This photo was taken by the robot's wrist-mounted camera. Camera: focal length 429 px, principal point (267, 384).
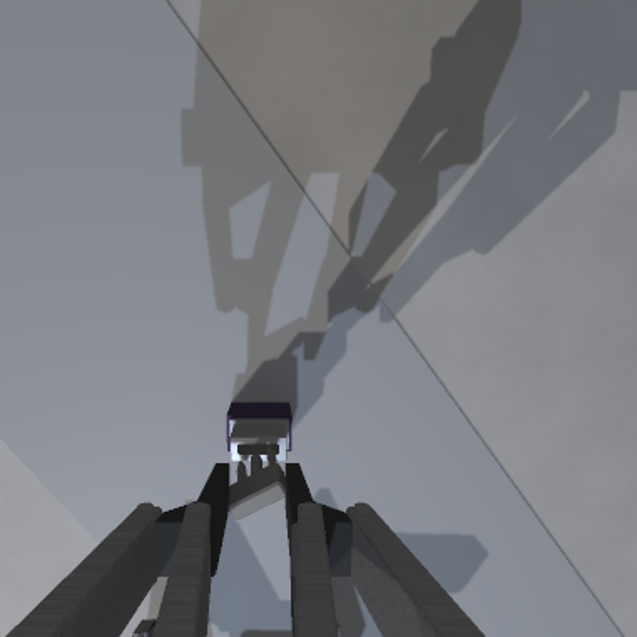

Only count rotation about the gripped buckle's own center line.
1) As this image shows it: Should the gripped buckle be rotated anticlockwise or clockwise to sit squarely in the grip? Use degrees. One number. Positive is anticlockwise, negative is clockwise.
-28
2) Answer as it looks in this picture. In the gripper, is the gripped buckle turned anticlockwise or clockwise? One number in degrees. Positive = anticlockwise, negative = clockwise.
28
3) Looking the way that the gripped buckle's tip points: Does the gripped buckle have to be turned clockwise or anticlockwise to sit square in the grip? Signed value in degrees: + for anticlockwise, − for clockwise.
-28
